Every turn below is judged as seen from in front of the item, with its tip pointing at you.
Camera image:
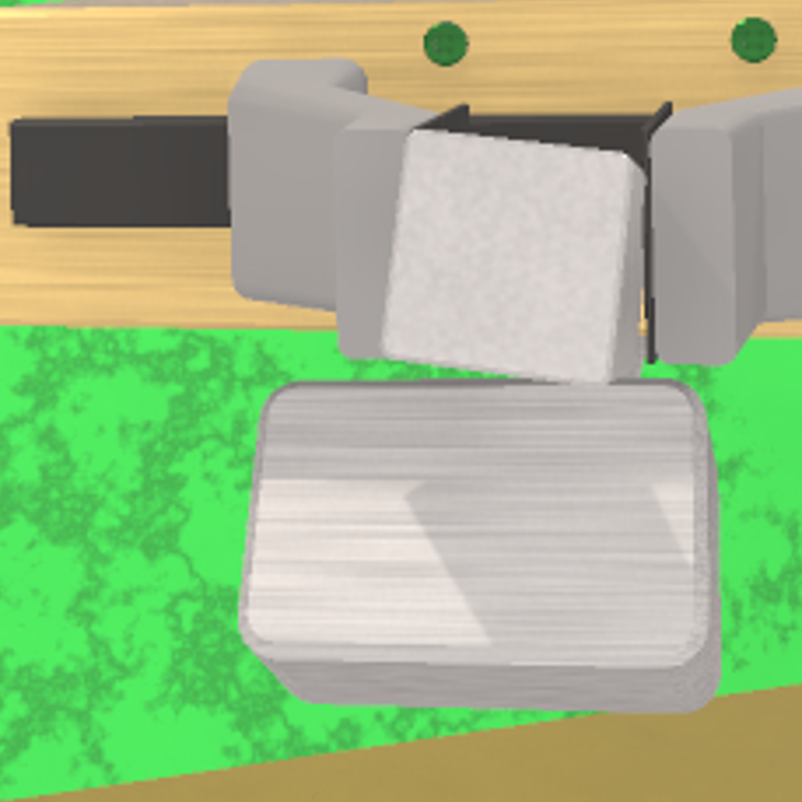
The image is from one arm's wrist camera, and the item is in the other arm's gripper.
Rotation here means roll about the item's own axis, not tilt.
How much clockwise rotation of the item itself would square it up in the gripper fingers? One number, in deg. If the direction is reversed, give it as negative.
-7
